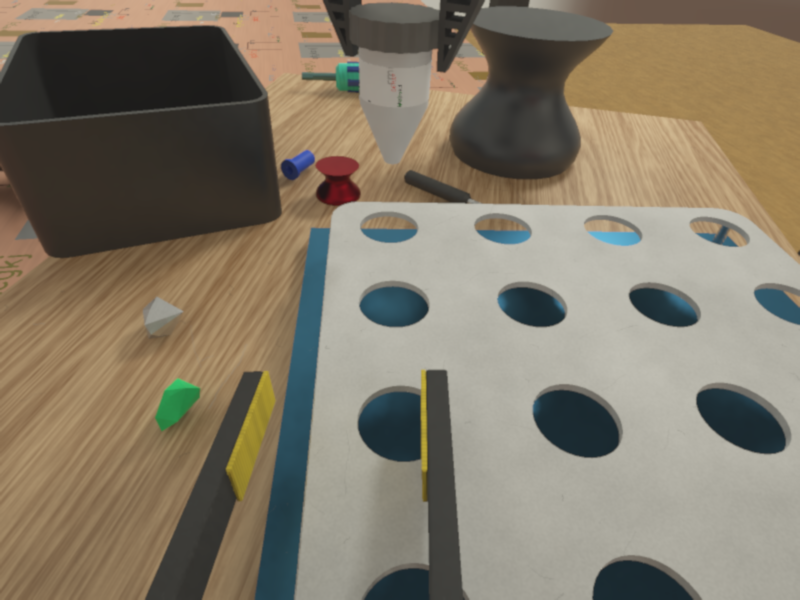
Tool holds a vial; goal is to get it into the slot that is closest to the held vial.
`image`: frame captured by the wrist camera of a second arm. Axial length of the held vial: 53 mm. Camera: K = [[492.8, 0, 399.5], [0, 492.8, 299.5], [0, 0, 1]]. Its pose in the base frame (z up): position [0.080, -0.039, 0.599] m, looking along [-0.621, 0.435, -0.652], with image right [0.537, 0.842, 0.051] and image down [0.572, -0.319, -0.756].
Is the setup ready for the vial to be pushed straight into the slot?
Yes. It's lined up and straight, so push it straight in.

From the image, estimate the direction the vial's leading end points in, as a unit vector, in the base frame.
[0.00, 0.01, -1.00]

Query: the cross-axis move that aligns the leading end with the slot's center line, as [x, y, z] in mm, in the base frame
[0.1, -0.2, 0.0]
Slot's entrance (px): (389, 226)
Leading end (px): (392, 160)
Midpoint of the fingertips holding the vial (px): (396, 62)
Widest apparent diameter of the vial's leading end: 16 px
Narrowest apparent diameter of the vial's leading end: 7 px
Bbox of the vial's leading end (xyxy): [384, 157, 400, 164]
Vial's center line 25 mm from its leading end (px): (394, 98)
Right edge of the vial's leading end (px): (400, 161)
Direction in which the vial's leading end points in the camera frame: [-0.04, 0.75, 0.66]
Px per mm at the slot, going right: 2.2
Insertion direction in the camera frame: [-0.05, 0.76, 0.65]
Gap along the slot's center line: 31 mm
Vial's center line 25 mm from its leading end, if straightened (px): (394, 98)
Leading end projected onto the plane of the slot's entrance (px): (389, 226)
